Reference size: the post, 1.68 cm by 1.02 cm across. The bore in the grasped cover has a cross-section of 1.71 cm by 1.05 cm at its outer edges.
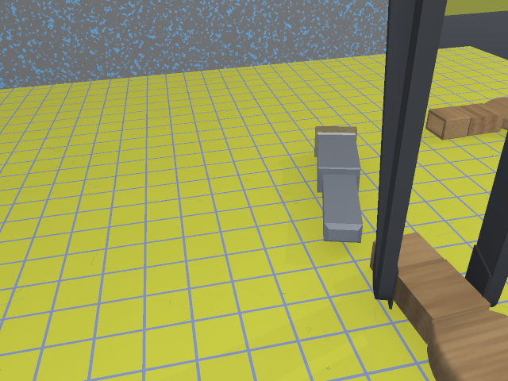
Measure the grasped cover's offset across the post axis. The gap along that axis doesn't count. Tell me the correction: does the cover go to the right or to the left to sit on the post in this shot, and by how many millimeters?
To the left, 20.2 millimeters
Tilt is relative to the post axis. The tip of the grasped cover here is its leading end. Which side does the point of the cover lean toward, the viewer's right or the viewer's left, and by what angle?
The viewer's left, 22°
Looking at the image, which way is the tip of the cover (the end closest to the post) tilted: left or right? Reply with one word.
left
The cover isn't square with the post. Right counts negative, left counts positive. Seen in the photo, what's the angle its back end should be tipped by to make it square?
22°
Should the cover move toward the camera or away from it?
toward
